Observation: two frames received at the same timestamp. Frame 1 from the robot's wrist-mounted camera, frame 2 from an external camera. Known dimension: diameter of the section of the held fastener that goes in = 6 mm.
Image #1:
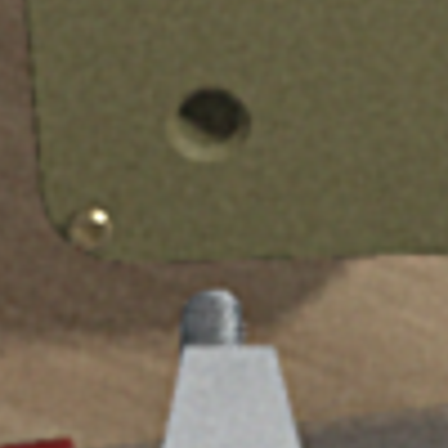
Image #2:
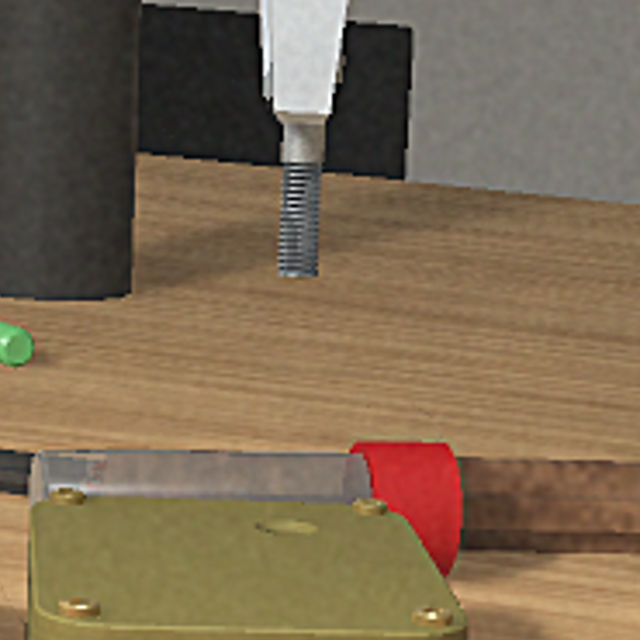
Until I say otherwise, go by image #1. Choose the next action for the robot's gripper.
It's lined up and straight, so push it straight in.
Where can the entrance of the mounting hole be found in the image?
(208, 124)
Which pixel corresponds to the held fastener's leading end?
(211, 314)
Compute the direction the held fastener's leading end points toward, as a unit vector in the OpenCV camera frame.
[0.00, -0.47, 0.88]
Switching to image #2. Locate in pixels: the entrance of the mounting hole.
(286, 527)
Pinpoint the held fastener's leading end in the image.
(297, 275)
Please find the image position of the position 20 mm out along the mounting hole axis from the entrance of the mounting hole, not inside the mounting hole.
(293, 390)
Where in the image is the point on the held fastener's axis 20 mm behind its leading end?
(304, 130)
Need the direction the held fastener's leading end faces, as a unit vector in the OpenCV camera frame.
[-0.07, 0.95, 0.29]
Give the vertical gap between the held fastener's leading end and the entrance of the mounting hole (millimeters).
36 mm
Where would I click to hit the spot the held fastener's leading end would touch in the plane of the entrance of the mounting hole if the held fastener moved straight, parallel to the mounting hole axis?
(285, 527)
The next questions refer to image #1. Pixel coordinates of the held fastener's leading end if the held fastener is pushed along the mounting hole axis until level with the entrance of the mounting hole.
(209, 123)
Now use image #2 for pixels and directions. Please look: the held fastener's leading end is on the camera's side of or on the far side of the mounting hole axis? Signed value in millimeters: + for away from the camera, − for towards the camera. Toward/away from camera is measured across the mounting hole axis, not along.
0
